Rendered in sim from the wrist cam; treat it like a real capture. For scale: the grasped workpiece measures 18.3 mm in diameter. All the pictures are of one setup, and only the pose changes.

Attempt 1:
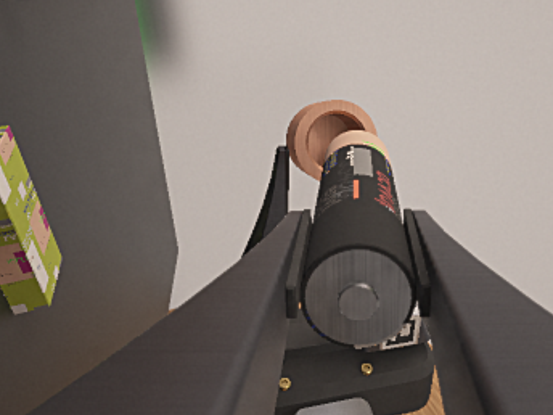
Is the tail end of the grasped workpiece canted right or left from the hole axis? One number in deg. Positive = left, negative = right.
15
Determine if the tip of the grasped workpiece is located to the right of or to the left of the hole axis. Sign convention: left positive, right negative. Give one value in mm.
1.3
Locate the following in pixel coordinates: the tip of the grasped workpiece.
(357, 161)
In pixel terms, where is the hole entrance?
(337, 142)
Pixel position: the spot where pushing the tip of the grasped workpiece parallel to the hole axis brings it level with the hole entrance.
(333, 154)
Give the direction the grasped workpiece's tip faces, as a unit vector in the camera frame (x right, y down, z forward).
[-0.01, -0.22, 0.98]
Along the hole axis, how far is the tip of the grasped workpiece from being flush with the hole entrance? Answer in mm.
Unclear from nearly end-on: roughly 19 to 37 mm. A look from the side would settle it.

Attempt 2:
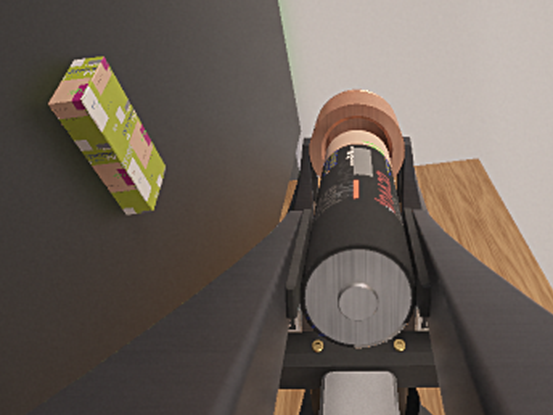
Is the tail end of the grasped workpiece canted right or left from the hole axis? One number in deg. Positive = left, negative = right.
0
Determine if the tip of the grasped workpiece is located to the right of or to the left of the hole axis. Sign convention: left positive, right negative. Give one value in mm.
0.0
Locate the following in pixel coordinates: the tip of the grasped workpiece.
(357, 161)
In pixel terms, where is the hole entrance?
(357, 150)
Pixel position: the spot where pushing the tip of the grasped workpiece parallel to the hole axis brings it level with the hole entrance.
(356, 149)
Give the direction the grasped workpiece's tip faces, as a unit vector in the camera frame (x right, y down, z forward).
[-0.01, -0.22, 0.98]
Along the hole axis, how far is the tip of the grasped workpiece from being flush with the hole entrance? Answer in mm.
11.2 mm

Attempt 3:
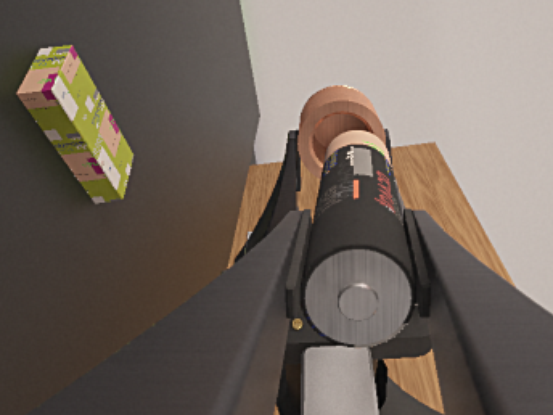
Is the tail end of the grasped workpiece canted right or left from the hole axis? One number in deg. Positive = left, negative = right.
4
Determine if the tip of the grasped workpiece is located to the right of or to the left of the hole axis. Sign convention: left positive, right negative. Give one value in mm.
-3.3
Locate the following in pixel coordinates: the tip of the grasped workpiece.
(357, 161)
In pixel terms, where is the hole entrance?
(342, 143)
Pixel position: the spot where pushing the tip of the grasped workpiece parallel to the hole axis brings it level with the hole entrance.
(350, 135)
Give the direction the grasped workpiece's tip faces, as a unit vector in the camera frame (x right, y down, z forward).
[-0.01, -0.22, 0.98]
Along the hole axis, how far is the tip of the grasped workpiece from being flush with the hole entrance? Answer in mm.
23.6 mm

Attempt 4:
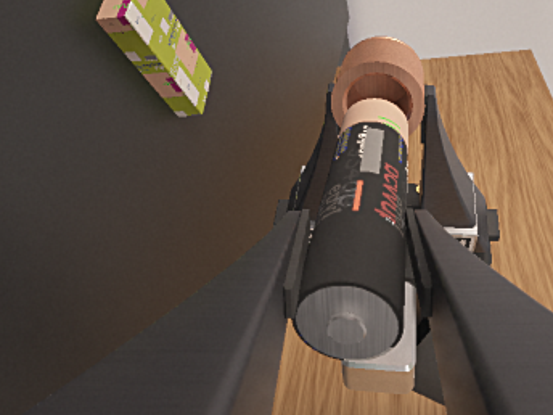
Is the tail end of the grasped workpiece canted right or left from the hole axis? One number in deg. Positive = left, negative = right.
0
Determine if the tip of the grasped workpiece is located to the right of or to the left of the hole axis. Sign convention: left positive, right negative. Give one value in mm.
-0.3
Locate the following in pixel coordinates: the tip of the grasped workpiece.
(375, 127)
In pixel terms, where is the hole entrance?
(377, 105)
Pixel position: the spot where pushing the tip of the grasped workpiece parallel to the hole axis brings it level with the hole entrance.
(379, 100)
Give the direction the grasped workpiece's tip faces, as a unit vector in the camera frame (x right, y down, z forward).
[0.10, -0.44, 0.89]
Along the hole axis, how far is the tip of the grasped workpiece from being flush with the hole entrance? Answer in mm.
17.3 mm

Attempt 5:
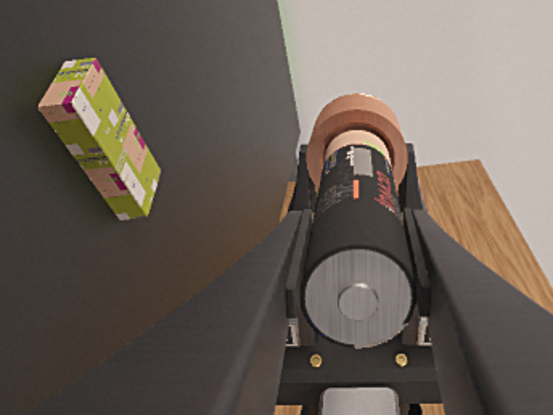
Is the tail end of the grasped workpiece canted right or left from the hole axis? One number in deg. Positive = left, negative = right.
0
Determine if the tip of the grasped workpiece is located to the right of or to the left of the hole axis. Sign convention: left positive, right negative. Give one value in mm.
0.0
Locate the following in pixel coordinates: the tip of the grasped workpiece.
(357, 161)
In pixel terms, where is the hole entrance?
(356, 158)
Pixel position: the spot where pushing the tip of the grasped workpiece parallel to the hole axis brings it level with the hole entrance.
(356, 158)
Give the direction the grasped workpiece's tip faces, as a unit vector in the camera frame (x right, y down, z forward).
[-0.01, -0.22, 0.98]
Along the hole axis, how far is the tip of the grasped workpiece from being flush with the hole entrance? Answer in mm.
2.0 mm

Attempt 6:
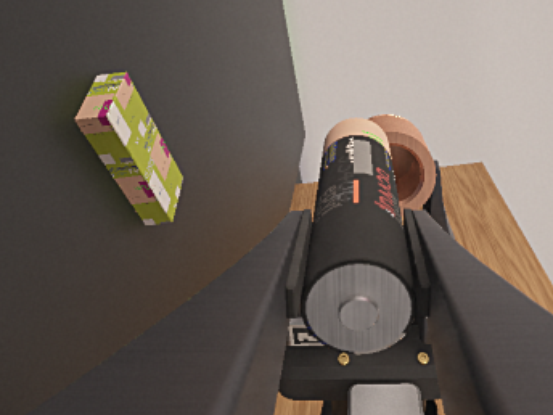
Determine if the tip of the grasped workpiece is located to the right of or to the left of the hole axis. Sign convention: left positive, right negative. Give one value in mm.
9.2
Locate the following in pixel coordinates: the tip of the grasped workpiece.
(356, 148)
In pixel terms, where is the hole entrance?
(390, 175)
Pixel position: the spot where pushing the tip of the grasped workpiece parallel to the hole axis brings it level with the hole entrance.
(356, 133)
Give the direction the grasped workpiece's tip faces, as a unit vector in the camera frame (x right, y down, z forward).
[-0.01, -0.31, 0.95]
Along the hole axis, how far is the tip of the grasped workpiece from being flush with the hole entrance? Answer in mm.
15.6 mm

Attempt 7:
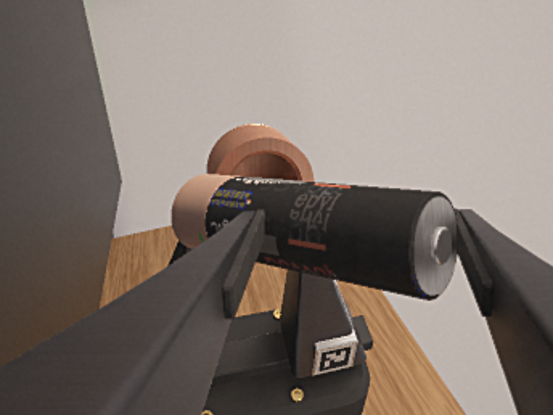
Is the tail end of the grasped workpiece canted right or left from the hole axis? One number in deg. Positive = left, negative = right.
-34
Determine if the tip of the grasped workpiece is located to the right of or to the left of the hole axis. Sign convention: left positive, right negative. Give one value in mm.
17.0
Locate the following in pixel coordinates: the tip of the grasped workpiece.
(202, 210)
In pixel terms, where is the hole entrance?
(265, 187)
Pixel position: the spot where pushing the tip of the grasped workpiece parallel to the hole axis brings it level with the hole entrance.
(199, 195)
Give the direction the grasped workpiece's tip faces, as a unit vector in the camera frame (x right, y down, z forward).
[-0.81, 0.03, 0.59]
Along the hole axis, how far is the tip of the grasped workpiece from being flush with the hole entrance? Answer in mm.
12.6 mm

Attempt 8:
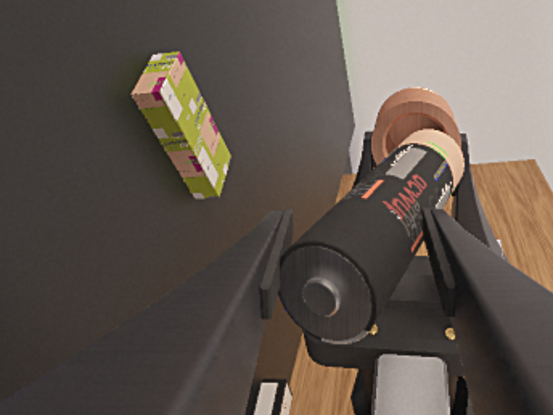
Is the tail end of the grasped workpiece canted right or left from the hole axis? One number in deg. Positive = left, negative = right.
17
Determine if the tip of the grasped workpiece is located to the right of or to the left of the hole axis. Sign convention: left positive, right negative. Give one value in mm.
-4.2
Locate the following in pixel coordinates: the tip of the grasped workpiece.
(431, 161)
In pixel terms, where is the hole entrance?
(415, 144)
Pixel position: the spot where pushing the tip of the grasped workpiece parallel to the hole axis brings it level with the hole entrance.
(428, 136)
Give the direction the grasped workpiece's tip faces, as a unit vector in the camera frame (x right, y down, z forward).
[0.39, -0.23, 0.89]
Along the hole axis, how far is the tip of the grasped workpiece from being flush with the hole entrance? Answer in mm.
23.9 mm
